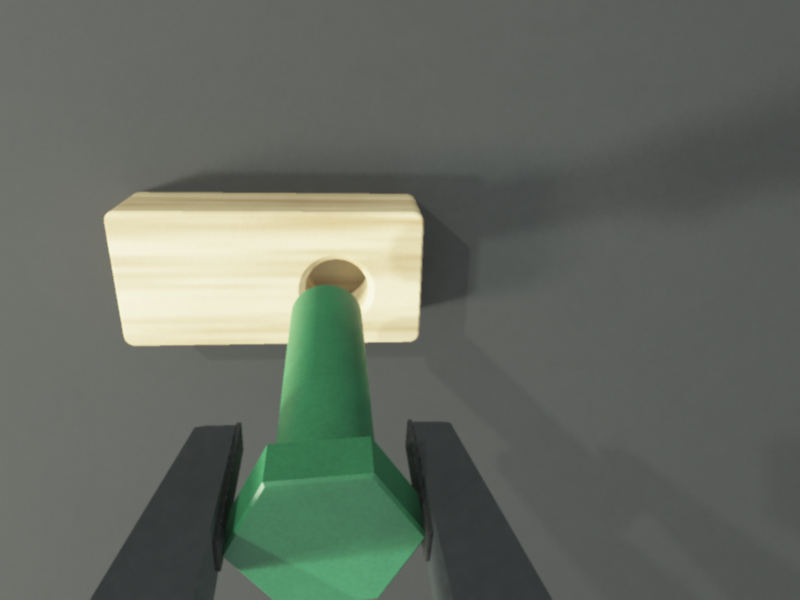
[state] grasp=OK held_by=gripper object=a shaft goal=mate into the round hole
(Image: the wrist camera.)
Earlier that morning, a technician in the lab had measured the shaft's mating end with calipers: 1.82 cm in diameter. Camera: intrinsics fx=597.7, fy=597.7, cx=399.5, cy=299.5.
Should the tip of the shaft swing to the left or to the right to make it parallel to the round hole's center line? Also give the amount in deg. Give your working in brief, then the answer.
Tip at (326, 313)
50 mm back along its center line: (325, 441)
If it were straight, that would be at (318, 424)
The difference has a component of 8.3 px to the right
At about 5.41 px/mm, that's 8.3 / 5.41 = 1.5 mm
Its back end leans asin(1.5 / 50) = 2° that way, so its tip points to the left
Final answer: 2 degrees right
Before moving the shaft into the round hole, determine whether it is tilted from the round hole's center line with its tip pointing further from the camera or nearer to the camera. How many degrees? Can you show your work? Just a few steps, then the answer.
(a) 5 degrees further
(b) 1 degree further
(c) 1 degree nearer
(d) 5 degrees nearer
If it were straight, the shaft would be seen about 24° from end-on
It's seen about 29° from end-on
Its back end leans 29 - 24 = 5° further from the camera, so its tip points nearer to the camera
Final answer: d
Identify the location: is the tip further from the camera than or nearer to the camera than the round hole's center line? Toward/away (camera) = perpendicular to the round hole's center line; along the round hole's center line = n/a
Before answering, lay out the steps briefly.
Tip at (326, 313), round hole at (336, 291)
Gap along the axis ≈ 26.0 mm
Pushed straight in, it lands at (329, 277)
Its miss has a component of 13.3 px nearer to the camera
Scale that way ≈ 3.07 px/mm
Offset = 13.3 / 3.07 = 4.3 mm
Final answer: Nearer
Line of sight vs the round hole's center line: 22 degrees
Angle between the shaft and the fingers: 0 degrees
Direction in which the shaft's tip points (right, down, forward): [-0.10, -0.46, 0.88]
